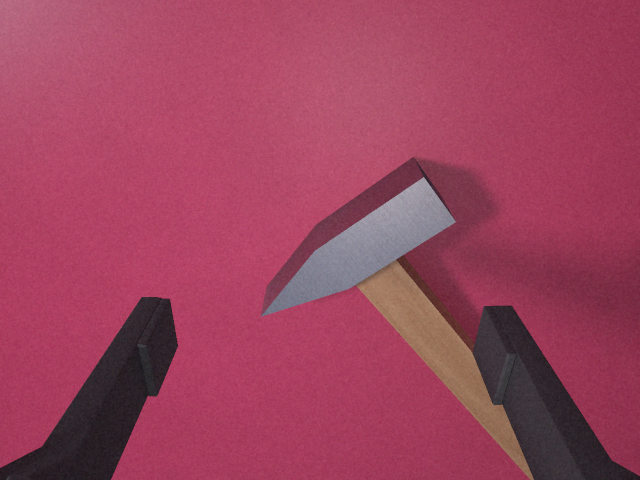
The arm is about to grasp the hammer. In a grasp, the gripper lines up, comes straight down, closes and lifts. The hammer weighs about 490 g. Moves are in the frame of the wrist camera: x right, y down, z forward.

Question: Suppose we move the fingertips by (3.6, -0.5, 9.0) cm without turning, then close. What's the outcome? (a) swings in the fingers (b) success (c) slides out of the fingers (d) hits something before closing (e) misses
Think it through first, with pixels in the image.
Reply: Open fingertips: (305, 280) and (487, 284)
Their height above the table: 1.7 cm
Way in: a finger hits the hammer at (303, 275).
Answer: d
